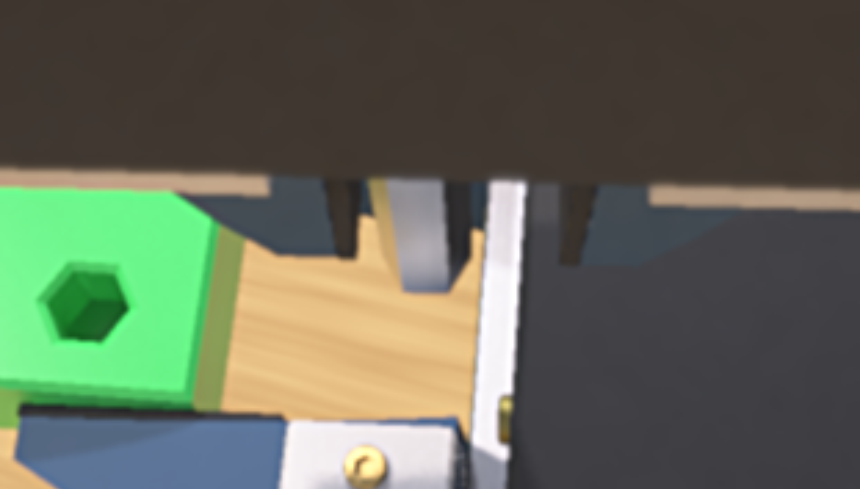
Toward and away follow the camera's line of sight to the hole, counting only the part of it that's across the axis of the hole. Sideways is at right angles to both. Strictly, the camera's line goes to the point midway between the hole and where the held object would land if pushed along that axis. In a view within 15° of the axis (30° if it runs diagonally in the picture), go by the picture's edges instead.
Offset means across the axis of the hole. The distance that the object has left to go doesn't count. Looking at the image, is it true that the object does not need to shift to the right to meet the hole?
Yes

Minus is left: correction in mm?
-33.1 mm

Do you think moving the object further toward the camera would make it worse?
Yes

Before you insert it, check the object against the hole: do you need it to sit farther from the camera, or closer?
Farther

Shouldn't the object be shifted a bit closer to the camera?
No
